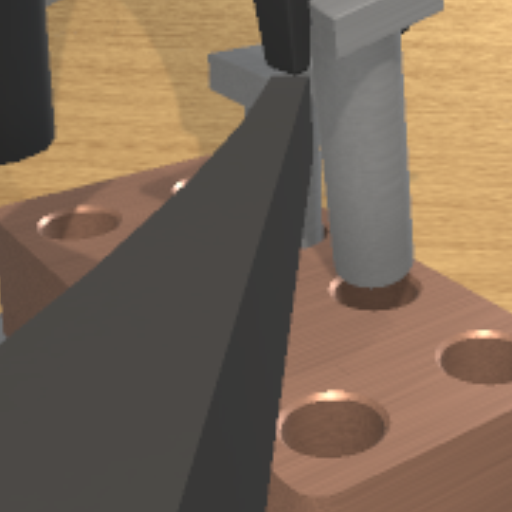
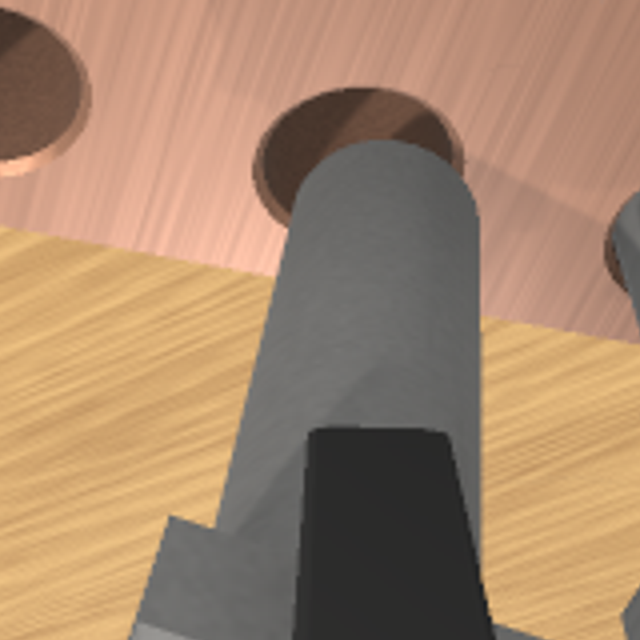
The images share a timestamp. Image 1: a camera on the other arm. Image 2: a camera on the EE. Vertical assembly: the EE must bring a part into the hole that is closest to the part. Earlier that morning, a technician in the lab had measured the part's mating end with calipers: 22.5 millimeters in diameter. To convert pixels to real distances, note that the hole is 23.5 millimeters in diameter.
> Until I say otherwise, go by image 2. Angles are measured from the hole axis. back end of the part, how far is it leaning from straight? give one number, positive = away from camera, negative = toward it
-17.5°

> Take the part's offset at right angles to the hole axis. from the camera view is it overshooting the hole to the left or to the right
to the right

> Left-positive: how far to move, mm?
2 mm

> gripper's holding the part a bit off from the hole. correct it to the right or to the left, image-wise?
to the left

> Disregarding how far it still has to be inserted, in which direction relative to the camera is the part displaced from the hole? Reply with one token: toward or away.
away

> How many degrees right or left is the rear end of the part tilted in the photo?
6.4° left.

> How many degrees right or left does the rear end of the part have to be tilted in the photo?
6.4° right.
